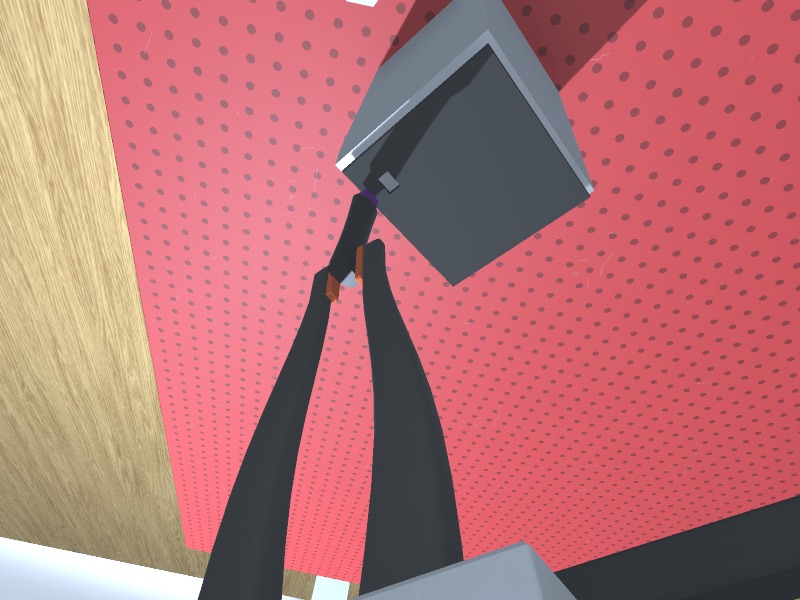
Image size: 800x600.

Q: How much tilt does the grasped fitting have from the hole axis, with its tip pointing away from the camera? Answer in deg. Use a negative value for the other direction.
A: -6
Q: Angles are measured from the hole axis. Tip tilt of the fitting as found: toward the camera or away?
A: As found, the tip is tilted 6° toward the camera.
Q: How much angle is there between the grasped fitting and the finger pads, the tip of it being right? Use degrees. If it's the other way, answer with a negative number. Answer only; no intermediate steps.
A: 12
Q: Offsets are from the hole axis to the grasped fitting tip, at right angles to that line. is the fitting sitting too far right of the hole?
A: no
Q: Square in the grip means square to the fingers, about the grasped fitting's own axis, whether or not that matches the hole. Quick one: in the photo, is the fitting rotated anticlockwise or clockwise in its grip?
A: It's rotated anticlockwise in its grip.
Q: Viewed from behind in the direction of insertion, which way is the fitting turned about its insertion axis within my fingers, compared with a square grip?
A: Anticlockwise
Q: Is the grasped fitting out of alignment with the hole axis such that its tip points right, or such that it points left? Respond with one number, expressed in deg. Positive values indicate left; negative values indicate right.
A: -5
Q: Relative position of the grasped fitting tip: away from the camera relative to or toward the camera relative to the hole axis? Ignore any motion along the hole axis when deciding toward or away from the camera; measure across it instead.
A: Away
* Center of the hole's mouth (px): [388, 182]
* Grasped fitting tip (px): [367, 197]
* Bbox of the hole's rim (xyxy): [376, 171, 400, 194]
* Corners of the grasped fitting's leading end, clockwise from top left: [357, 193], [366, 187], [378, 200], [369, 206]
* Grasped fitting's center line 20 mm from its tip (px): [358, 225]
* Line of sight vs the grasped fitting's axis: 32 degrees
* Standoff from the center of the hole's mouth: 3.3 mm
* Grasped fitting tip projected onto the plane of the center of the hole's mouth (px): [368, 193]
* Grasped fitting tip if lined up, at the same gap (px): [388, 186]
